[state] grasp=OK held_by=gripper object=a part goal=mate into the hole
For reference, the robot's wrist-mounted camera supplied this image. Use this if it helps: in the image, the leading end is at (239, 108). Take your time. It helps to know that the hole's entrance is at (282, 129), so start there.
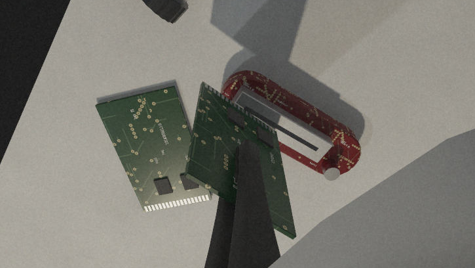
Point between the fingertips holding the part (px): (240, 154)
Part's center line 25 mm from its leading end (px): (240, 138)
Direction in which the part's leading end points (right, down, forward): [0.02, -0.56, 0.83]
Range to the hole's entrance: 17.3 cm
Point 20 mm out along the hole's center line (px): (287, 153)
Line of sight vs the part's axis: 25°
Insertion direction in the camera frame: [0.02, -0.56, 0.83]
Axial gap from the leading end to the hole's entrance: 1 mm
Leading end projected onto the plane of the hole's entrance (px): (239, 107)
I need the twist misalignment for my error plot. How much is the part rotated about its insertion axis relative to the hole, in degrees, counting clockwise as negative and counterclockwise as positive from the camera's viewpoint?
-5°
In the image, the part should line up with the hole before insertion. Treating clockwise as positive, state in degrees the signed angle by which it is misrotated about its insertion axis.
+5°
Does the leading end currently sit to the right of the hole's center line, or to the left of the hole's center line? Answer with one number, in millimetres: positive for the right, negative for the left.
-16
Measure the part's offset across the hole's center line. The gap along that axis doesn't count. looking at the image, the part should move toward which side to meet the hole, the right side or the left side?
the right side
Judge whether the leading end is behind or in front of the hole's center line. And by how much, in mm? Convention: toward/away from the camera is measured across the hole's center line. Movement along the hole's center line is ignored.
In front, 13 mm
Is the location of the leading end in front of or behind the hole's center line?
In front
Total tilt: 0°
